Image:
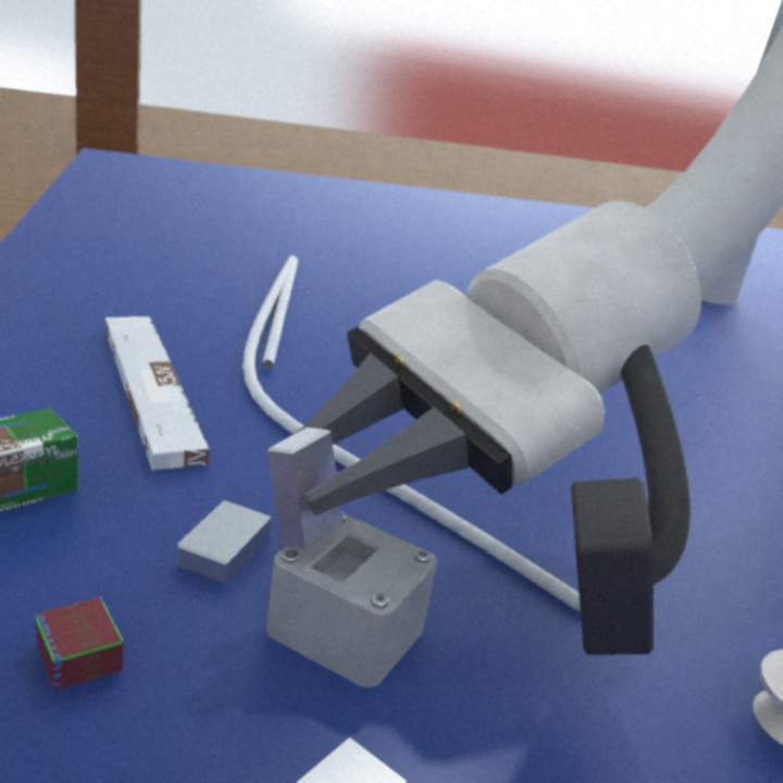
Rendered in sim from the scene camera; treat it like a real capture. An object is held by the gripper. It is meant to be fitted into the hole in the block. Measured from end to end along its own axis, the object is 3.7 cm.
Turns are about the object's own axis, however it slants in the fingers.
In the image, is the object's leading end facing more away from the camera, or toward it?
away
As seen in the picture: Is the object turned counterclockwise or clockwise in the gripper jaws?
counterclockwise
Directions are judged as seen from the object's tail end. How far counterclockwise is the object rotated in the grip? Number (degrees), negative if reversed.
22
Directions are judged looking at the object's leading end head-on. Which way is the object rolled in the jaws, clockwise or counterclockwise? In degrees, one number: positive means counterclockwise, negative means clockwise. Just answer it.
-22
